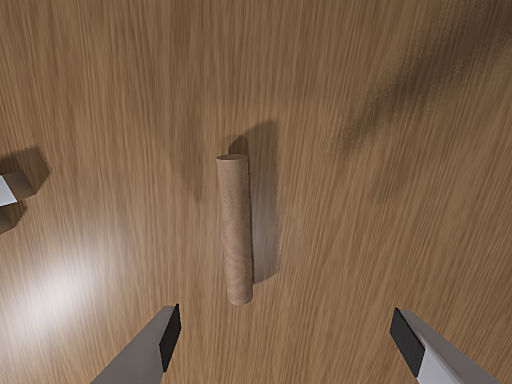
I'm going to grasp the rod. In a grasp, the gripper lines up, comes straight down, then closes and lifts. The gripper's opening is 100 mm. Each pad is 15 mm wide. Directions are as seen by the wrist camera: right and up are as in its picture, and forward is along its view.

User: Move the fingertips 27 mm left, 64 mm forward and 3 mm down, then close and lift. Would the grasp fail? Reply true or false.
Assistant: false

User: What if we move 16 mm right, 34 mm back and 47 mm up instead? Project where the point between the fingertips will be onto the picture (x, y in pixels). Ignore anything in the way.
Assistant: [345, 230]

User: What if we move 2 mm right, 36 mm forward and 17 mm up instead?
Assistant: [282, 261]

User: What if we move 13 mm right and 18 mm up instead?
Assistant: [312, 280]

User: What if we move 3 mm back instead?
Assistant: [286, 321]
